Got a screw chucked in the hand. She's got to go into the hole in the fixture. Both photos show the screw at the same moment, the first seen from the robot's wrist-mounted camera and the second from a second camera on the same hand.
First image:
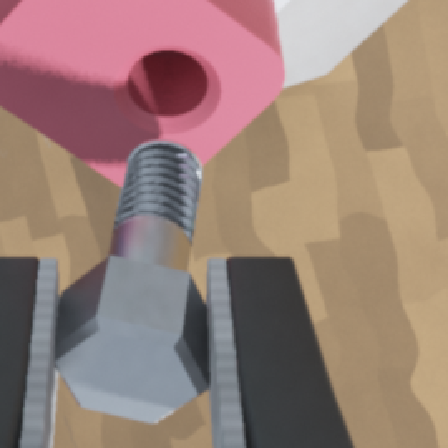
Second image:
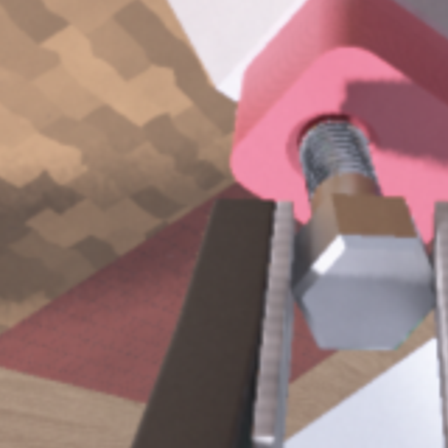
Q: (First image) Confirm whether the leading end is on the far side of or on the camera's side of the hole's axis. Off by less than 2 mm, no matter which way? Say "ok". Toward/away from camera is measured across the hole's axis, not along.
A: Far side
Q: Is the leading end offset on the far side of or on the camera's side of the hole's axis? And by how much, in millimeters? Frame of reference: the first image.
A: 7.3 mm to the far side
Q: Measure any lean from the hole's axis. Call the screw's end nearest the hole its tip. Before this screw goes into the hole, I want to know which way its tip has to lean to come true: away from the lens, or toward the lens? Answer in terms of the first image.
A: Away from the lens
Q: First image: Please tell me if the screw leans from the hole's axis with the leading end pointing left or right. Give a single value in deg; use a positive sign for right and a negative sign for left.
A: +7
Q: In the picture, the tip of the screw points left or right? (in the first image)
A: right
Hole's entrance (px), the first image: [167, 90]
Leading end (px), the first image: [165, 165]
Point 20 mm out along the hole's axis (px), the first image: [166, 169]
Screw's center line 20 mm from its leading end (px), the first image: [147, 263]
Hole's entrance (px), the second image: [333, 149]
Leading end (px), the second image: [333, 149]
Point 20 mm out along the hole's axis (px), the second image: [333, 223]
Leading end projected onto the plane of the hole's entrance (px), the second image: [333, 115]
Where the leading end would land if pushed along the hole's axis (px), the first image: [166, 128]
